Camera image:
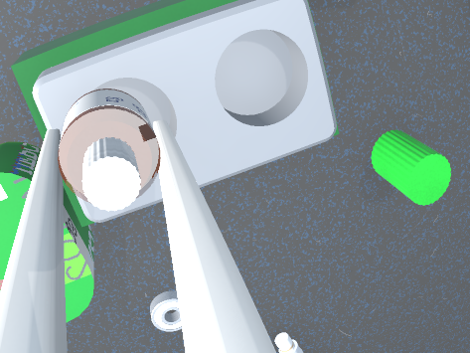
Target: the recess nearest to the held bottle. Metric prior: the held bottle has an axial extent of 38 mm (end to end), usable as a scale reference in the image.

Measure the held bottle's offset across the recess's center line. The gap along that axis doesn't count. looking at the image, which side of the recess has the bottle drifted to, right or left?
left
